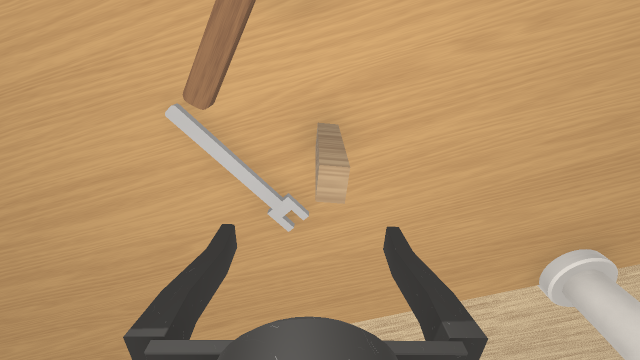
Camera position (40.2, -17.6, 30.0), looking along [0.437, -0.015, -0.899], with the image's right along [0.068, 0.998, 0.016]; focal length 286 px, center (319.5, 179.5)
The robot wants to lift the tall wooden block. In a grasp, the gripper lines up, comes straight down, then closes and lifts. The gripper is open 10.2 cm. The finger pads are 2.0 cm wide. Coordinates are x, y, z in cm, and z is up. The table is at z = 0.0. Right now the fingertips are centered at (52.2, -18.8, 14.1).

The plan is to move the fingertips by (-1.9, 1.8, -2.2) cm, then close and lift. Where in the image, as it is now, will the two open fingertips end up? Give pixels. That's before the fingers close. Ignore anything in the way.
(263, 195) and (404, 197)

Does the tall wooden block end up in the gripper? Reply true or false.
false
